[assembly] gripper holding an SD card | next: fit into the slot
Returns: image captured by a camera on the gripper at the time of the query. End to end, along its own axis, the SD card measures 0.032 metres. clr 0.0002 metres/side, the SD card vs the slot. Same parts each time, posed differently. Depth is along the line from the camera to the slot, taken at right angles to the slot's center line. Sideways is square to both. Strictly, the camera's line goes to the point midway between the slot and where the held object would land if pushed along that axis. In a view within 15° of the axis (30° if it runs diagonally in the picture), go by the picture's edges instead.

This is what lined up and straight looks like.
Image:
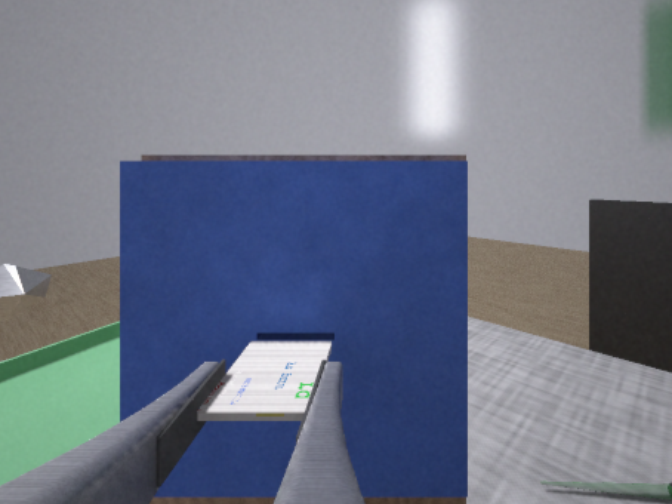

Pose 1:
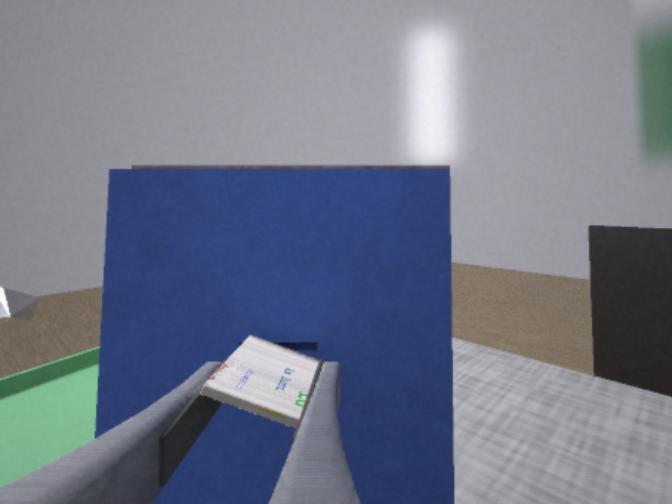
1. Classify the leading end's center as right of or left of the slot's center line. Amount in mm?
4 mm right

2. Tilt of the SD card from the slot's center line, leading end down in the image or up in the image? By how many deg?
2° down

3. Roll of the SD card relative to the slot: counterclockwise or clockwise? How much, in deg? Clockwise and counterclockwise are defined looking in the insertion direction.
20° clockwise
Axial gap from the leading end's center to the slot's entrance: 4 mm

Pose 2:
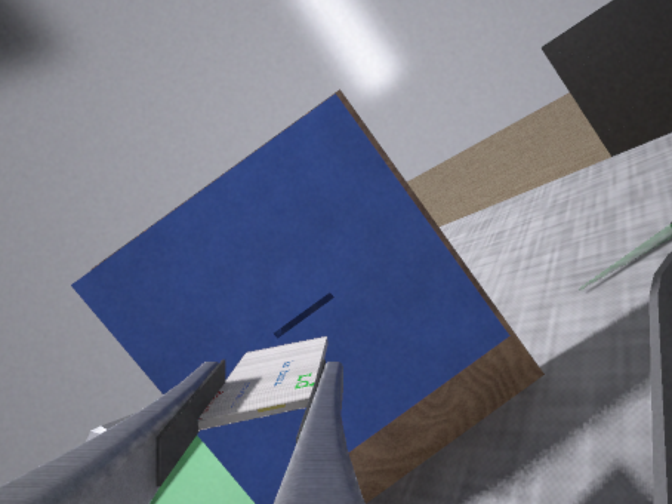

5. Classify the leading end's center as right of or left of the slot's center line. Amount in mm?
1 mm left

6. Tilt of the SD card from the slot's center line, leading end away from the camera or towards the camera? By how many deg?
6° away

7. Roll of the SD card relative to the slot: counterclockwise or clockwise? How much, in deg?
26° clockwise
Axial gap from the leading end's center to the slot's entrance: 18 mm

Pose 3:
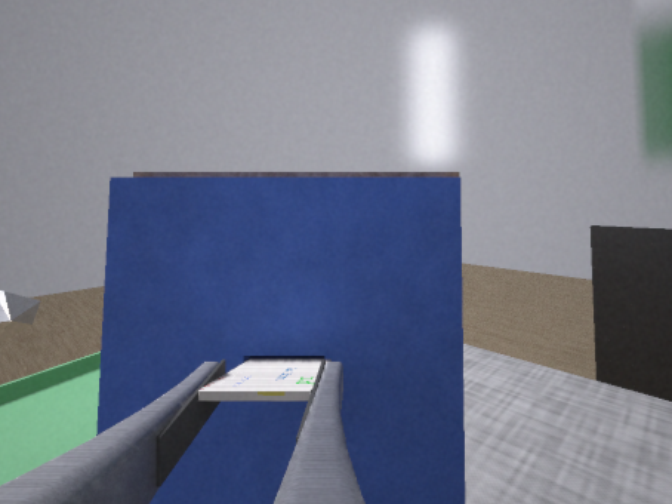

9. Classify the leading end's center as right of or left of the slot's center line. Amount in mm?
2 mm right

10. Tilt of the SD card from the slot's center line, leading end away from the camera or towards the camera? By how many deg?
11° away

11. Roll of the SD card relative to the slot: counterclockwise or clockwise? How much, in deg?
0°
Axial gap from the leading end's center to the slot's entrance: 2 mm

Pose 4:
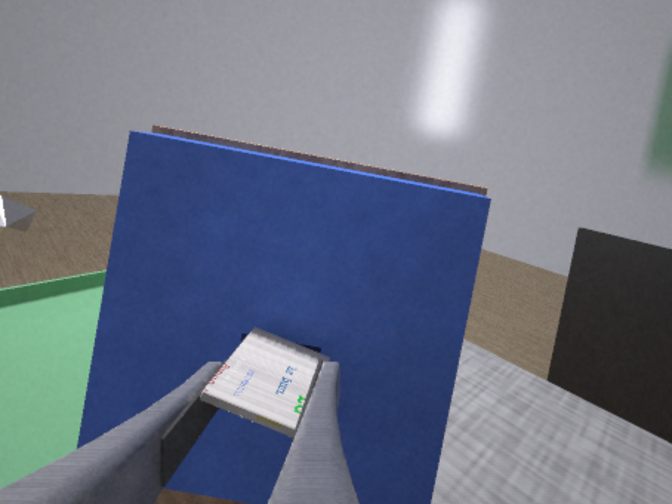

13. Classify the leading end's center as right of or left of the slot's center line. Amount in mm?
3 mm right

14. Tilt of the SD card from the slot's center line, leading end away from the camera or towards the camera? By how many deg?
1° away

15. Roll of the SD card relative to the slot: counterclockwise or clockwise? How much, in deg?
11° clockwise
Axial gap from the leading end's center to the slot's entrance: 1 mm

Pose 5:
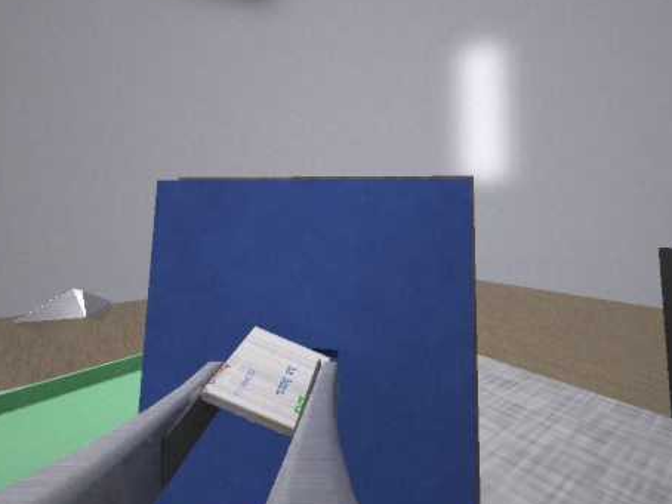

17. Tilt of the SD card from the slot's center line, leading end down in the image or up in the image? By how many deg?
7° up

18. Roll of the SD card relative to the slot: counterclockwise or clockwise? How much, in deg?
23° clockwise
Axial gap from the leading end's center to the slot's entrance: 8 mm

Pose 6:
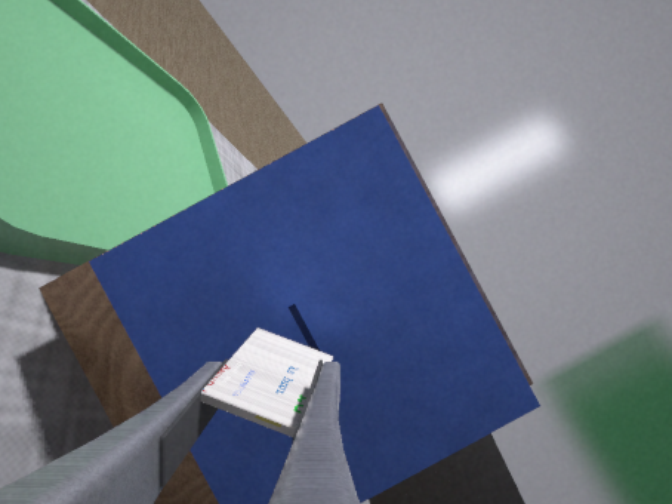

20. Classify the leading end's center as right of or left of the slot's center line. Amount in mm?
3 mm left

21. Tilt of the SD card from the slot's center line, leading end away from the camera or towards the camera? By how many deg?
1° towards

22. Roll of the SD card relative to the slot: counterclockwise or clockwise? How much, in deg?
42° counterclockwise
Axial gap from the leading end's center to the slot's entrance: 8 mm

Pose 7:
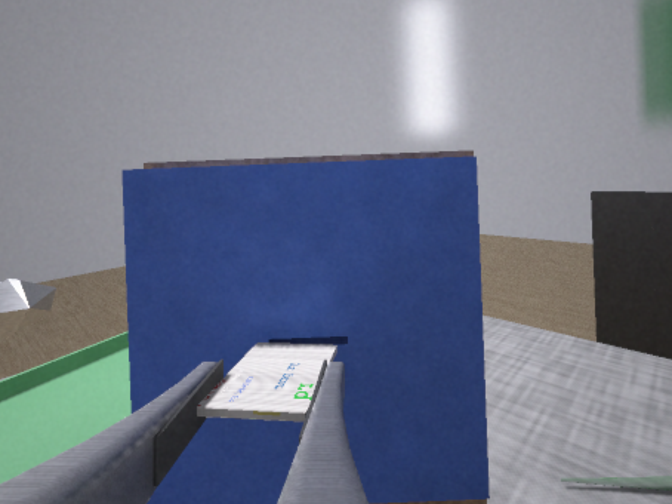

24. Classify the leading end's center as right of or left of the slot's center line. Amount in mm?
2 mm left

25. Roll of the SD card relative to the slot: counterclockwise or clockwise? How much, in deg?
2° clockwise
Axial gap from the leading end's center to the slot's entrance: 4 mm
